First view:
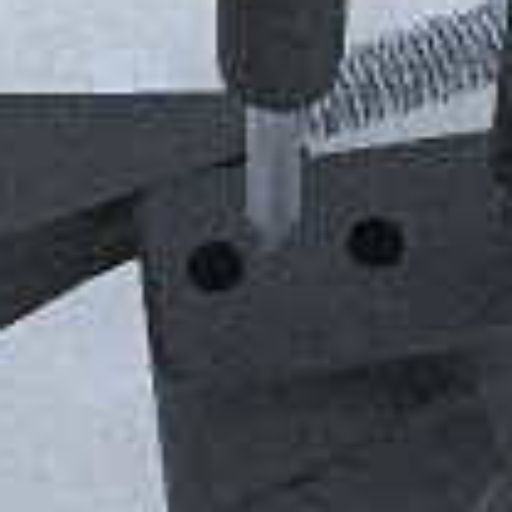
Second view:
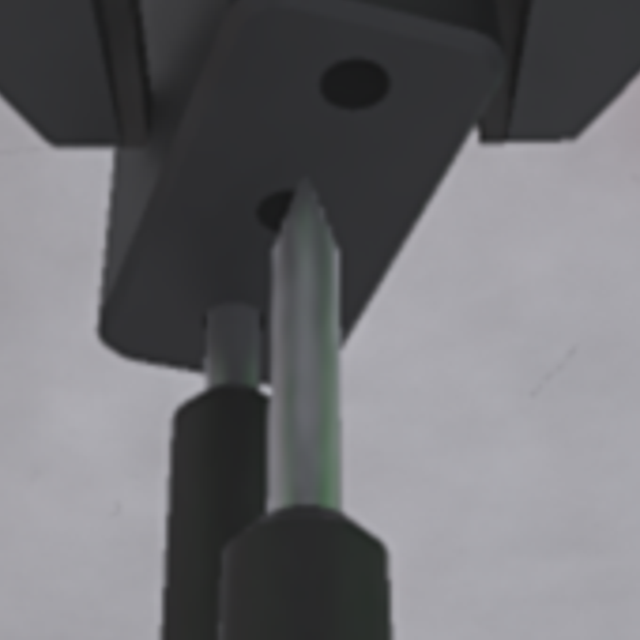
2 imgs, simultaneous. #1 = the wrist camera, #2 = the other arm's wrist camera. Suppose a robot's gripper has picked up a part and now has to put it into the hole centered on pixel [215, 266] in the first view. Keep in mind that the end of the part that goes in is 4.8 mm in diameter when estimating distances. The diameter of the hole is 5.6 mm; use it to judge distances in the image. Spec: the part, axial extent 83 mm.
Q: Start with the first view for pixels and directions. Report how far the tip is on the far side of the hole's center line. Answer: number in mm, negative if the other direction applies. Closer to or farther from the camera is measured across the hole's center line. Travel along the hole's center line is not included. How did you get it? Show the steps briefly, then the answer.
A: The first view: tip at [271, 248], hole at [215, 266]
The second view: tip at [305, 180], hole at [354, 84]
Let g be the gap along the axis, d the offset away from the first view's camera, and s the offset to the right in the first view
s ≈ 5.3 mm
In the first view it looks 1.3 mm out along the axis: 0.48 g + 0.87 d - 0.02 s = 1.3
In the second view it looks 7.0 mm out along the axis: 0.7 g + 0.35 d + 0.63 s = 7.0
Solving: g = 6.1 mm, d = -1.8 mm
=> -1.8

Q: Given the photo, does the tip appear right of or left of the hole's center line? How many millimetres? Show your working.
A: Tip at [271, 248], hole at [215, 266]
Gap along the axis ≈ 6.2 mm
Pushed straight in, it lands at [272, 281]
Its miss has a component of 55.9 px right
Scale that way ≈ 10.48 px/mm
Offset = 55.9 / 10.48 = 5.3 mm
=> Right, 5.3 mm

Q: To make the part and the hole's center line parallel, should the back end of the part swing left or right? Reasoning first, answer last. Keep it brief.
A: Tip at [271, 248]
30 mm back along its center line: [279, 65]
If it were straight, that would be at [268, 63]
The difference has a component of 11.1 px right
At about 12.14 px/mm, that's 11.1 / 12.14 = 0.9 mm
Its back end leans asin(0.9 / 30) = 2° that way, so its tip points left
=> Left
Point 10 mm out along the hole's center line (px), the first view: [212, 212]
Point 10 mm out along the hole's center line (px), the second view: [361, 180]
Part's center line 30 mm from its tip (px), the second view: [305, 544]
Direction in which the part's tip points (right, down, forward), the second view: [-0.01, -0.69, 0.72]
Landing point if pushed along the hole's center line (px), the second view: [303, 121]
